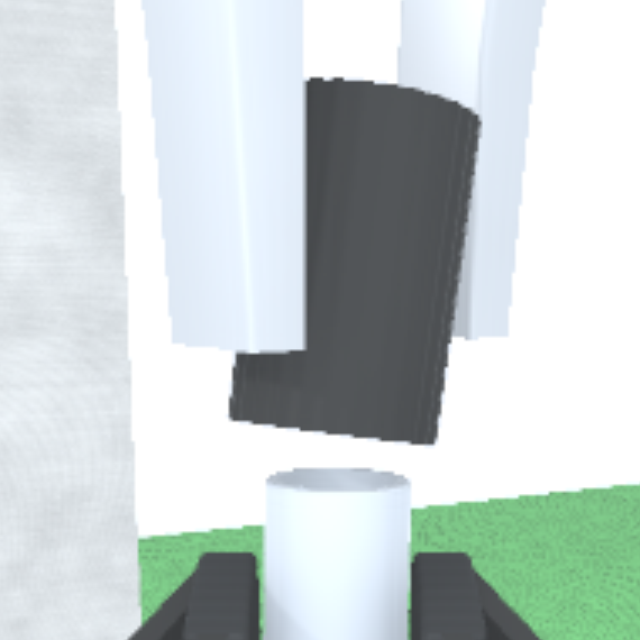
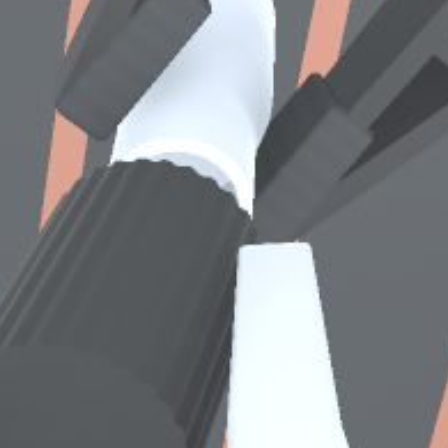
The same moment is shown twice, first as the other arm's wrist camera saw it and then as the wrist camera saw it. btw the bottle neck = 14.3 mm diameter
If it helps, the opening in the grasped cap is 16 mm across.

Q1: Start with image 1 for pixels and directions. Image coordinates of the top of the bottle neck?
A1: (337, 478)
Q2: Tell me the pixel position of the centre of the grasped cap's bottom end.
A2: (332, 432)
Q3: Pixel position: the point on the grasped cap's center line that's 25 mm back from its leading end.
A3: (364, 165)
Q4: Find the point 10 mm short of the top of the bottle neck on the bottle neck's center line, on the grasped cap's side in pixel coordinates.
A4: (339, 373)
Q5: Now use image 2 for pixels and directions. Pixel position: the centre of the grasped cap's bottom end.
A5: (156, 255)
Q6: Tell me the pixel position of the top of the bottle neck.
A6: (177, 206)
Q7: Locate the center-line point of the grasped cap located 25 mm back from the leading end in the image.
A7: (79, 416)
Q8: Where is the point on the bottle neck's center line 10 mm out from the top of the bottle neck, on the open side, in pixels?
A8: (169, 259)
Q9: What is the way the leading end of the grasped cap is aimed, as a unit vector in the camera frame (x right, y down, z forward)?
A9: [0.07, -0.44, 0.90]
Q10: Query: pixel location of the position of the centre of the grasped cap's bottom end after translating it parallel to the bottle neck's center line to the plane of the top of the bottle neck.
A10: (160, 234)
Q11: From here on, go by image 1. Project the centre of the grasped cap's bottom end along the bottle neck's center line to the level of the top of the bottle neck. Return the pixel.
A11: (331, 472)
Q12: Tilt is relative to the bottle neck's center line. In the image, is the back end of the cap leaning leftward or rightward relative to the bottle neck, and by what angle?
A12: Rightward, 6°
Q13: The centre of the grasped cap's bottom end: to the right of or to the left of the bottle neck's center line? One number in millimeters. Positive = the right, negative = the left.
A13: -0.6
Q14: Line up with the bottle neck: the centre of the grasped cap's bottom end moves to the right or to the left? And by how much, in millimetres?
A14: Right, 0.6 mm
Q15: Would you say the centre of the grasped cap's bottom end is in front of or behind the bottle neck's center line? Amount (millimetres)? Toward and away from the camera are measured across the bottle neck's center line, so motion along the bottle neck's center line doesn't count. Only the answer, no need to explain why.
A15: Behind, 3.5 mm
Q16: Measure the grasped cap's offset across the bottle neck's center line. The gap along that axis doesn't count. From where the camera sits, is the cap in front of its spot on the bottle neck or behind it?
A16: behind
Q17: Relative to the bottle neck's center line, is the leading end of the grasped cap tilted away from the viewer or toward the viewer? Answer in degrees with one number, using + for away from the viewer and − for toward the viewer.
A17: -7
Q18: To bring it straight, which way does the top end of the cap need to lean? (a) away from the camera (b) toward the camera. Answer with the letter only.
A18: b
